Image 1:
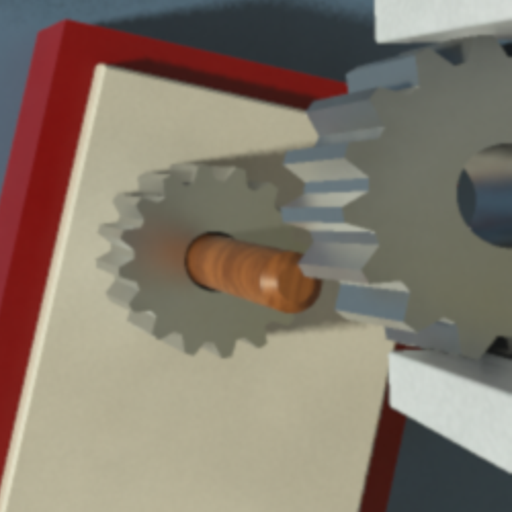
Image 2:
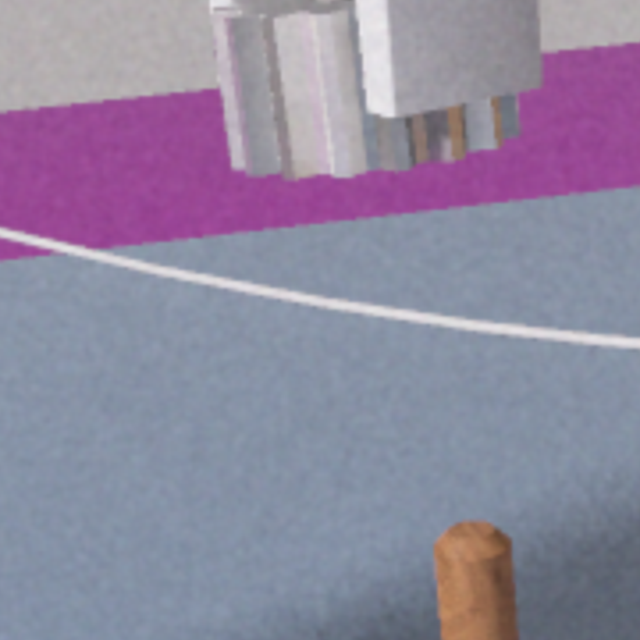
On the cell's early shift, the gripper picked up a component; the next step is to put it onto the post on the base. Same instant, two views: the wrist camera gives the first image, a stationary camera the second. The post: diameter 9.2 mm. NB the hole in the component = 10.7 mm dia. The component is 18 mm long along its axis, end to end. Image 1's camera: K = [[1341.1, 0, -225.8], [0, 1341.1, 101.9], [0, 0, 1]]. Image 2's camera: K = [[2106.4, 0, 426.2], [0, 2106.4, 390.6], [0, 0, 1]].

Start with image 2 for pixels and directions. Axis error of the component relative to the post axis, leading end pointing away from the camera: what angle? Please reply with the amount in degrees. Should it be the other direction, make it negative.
-2

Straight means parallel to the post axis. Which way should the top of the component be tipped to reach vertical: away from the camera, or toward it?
toward

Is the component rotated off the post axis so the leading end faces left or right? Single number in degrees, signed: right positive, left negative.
2

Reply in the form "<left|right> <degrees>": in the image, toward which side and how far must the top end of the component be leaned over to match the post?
right 2

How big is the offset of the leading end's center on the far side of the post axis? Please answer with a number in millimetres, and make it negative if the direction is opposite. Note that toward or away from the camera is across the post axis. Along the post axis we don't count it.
12.4

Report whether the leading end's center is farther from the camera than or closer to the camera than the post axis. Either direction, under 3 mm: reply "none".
farther
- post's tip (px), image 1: (295, 283)
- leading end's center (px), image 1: (429, 198)
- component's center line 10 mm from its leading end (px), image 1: (472, 197)
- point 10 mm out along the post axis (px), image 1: (322, 291)
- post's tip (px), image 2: (471, 529)
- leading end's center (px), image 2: (376, 146)
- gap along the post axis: 43.8 mm
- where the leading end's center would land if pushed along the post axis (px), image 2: (409, 495)
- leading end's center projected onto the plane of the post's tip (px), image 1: (288, 186)
